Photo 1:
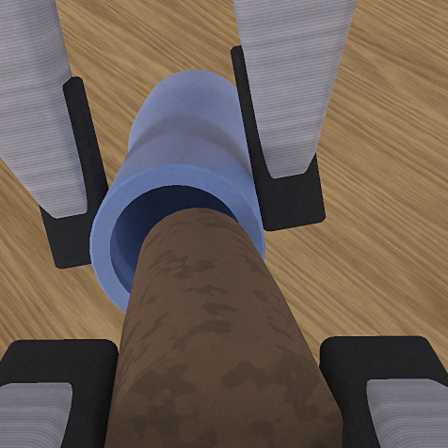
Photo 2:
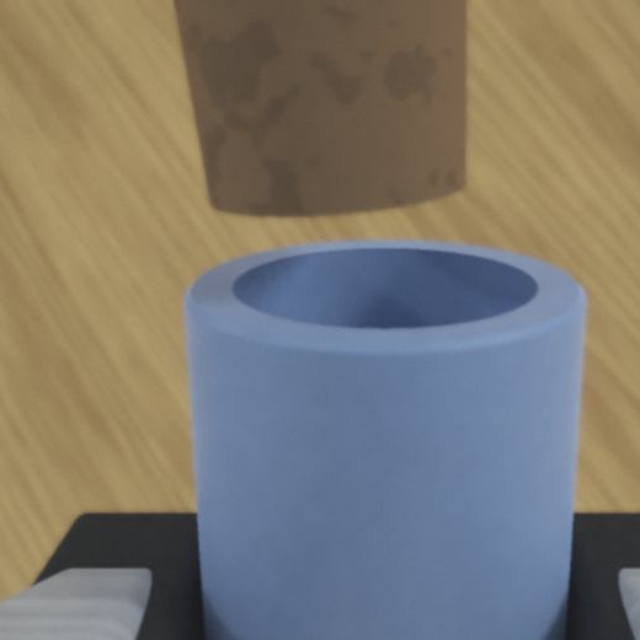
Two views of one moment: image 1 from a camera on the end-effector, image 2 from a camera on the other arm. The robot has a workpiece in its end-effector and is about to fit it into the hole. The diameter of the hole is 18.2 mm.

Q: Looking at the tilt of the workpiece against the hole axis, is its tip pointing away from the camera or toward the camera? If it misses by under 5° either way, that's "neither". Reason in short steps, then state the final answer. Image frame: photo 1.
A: If it were straight, the workpiece would be seen about 20° from end-on
It's seen about 20° from end-on
Its rear end leans 20 - 20 = 0°
Final answer: neither
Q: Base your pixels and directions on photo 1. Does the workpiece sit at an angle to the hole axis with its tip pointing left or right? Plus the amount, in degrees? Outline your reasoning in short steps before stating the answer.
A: Tip at (197, 264)
30 mm back along its center line: (214, 374)
If it were straight, that would be at (190, 376)
The difference has a component of 23.9 px right
At about 10.96 px/mm, that's 23.9 / 10.96 = 2.2 mm
Its rear end leans asin(2.2 / 30) = 4° that way, so its tip points left
Final answer: 4° left
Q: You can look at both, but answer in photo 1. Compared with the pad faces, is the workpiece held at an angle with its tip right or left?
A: left
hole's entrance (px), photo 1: (177, 250)
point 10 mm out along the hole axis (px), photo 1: (173, 276)
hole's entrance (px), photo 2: (385, 282)
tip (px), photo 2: (338, 191)
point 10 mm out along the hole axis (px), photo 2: (385, 113)
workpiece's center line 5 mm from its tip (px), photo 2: (331, 104)
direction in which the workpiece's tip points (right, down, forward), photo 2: [0.07, 0.95, 0.30]
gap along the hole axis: 5.4 mm
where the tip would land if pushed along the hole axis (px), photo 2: (340, 280)
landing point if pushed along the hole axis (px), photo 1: (198, 250)
